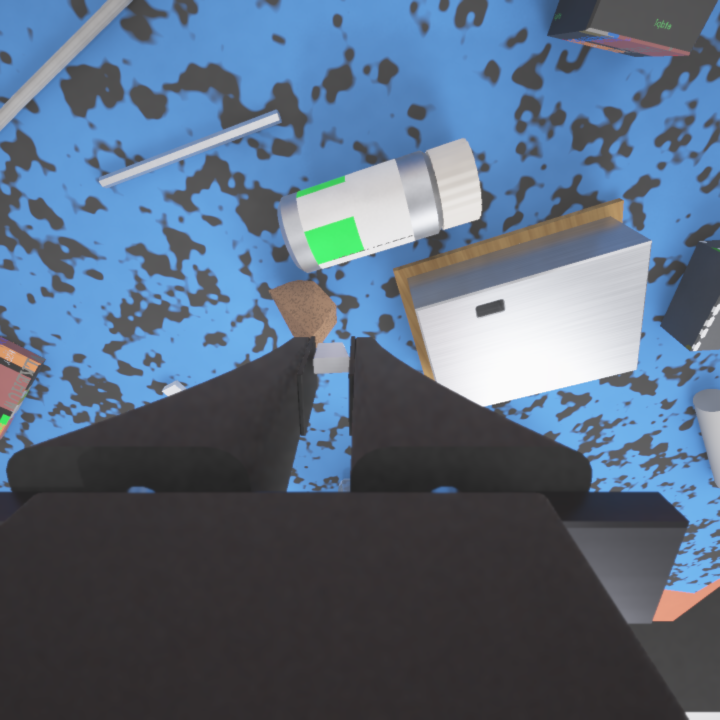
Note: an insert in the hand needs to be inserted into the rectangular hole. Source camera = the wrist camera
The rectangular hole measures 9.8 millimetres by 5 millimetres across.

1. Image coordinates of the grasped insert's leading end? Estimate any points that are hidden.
[330, 348]
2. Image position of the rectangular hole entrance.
[490, 308]
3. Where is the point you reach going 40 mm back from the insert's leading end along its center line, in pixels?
[331, 363]
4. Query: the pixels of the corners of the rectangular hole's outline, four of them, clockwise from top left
[475, 306], [503, 299], [505, 310], [477, 318]
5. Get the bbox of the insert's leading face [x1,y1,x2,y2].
[317, 342, 343, 354]
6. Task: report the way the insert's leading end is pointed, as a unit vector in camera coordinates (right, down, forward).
[-0.08, -0.12, 0.99]
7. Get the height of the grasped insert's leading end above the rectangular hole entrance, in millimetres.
12 mm
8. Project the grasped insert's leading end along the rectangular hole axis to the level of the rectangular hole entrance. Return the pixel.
[331, 330]
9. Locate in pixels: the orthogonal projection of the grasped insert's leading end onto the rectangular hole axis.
[500, 326]
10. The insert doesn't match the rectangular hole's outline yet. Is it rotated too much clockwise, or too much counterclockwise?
It's rotated too much clockwise.
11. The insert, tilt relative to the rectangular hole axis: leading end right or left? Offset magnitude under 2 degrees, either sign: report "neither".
Left
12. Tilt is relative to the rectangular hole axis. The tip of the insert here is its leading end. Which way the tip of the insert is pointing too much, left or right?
It points too much to the left.
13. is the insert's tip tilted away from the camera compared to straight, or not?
yes
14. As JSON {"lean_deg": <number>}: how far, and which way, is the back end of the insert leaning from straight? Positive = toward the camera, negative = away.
{"lean_deg": 28}
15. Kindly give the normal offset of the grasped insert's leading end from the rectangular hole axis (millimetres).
58 mm
